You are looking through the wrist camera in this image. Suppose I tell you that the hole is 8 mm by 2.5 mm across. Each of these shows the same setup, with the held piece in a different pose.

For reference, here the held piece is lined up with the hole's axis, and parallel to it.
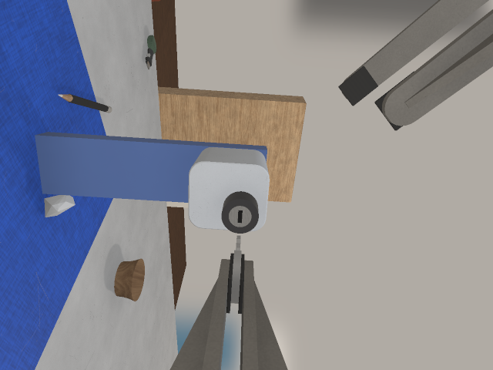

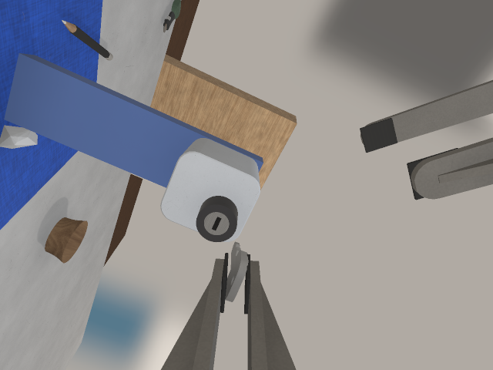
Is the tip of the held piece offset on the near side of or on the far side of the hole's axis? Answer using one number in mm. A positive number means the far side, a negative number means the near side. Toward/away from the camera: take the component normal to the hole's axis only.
5.0
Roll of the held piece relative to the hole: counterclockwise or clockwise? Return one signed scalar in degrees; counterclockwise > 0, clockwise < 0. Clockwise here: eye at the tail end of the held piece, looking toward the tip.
2
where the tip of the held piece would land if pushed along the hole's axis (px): (236, 235)

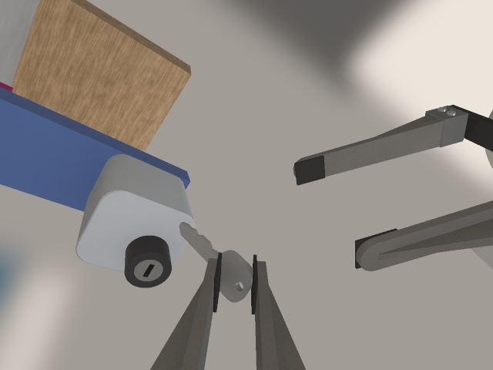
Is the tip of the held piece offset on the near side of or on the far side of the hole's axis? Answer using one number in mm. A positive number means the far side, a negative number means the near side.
-24.9
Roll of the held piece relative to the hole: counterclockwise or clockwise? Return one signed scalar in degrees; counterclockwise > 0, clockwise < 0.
8
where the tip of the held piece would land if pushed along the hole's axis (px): (181, 222)

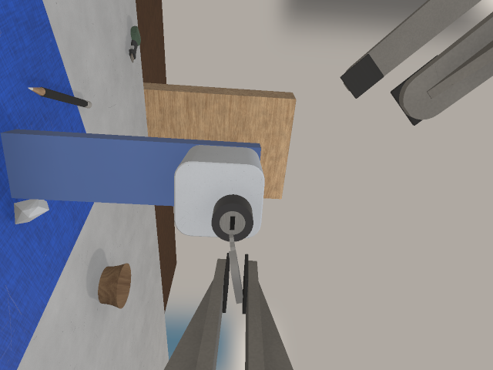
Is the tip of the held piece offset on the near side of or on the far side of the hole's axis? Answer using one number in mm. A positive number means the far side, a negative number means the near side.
3.8
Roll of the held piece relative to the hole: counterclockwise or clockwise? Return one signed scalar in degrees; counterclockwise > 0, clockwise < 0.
12
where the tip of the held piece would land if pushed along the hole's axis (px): (231, 229)

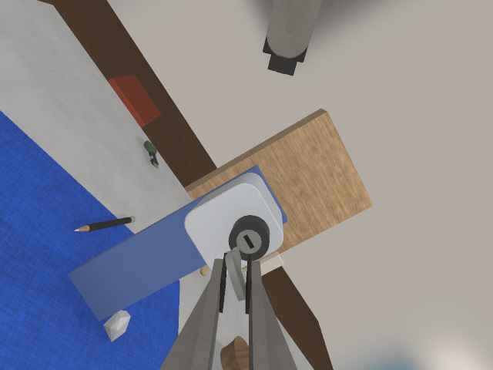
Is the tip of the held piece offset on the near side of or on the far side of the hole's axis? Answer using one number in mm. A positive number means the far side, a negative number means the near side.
2.5
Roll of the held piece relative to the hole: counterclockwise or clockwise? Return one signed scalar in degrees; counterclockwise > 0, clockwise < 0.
-12
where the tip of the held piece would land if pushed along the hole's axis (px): (238, 243)

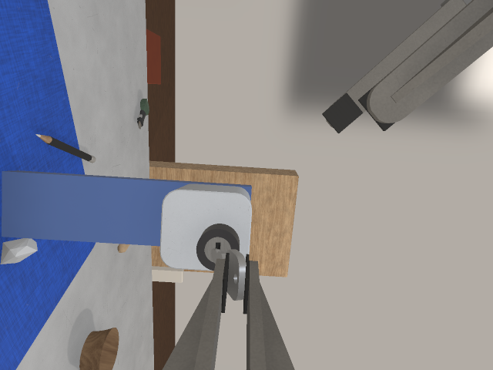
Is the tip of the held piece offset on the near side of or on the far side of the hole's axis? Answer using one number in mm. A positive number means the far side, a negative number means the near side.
0.9
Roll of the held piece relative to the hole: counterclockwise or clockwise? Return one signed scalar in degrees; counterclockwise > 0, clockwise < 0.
0
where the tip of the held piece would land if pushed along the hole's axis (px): (213, 250)

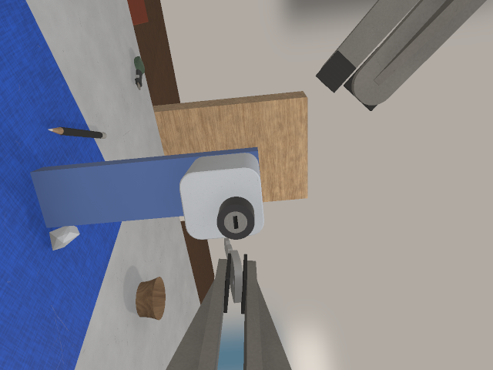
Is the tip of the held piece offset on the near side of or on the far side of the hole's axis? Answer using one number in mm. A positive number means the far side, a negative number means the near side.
0.0
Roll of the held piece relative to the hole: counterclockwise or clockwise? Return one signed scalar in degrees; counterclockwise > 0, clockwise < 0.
-6
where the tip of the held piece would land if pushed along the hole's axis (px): (228, 221)

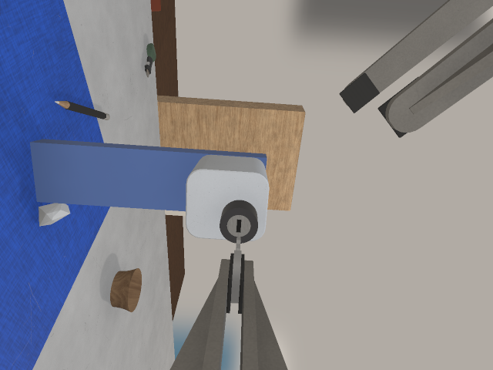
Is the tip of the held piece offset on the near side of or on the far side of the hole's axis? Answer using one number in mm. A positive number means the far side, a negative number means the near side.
-1.6
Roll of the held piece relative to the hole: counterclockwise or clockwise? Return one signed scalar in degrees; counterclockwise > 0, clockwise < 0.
0
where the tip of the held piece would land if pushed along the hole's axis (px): (239, 223)
